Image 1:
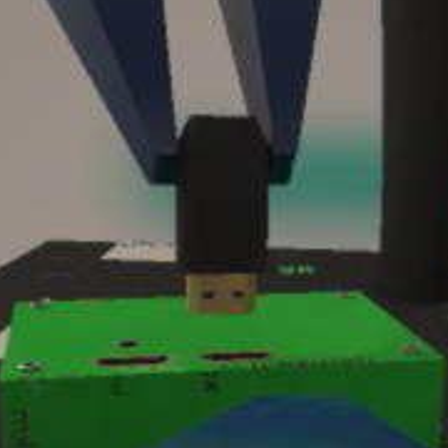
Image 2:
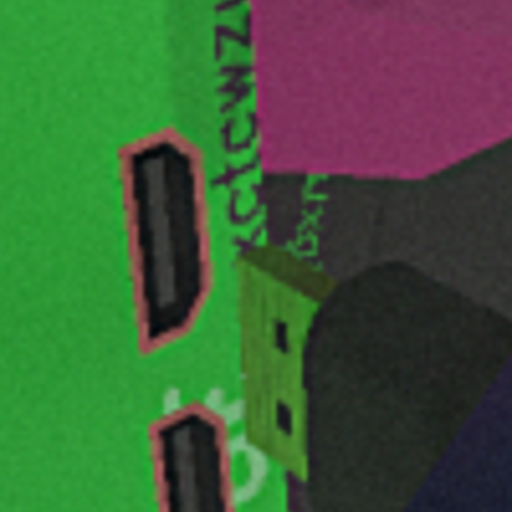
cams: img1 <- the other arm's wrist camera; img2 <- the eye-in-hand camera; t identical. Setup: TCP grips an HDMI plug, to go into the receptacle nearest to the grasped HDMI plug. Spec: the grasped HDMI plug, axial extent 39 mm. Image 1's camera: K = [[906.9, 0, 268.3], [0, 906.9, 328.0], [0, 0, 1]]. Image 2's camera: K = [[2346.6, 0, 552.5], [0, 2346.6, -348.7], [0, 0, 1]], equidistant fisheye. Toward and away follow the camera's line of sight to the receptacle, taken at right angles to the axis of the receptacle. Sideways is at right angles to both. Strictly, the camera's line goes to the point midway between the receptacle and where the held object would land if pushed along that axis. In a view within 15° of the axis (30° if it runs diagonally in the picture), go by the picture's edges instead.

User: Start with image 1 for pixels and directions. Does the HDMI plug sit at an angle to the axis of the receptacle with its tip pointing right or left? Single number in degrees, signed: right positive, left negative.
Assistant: 0.0
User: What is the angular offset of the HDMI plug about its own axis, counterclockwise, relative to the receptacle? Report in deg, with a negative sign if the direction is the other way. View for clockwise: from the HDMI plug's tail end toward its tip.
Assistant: -2.2
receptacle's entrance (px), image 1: [236, 356]
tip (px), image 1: [221, 312]
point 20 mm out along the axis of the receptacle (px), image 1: [237, 263]
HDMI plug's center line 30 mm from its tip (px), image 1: [222, 165]
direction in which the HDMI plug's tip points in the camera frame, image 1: [-0.02, 0.96, 0.27]
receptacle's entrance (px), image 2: [168, 237]
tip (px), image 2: [265, 336]
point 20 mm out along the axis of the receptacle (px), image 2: [374, 360]
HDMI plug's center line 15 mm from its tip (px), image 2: [429, 435]
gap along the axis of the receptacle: 0.97 cm
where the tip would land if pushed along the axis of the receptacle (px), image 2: [171, 278]
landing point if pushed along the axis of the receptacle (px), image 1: [221, 357]
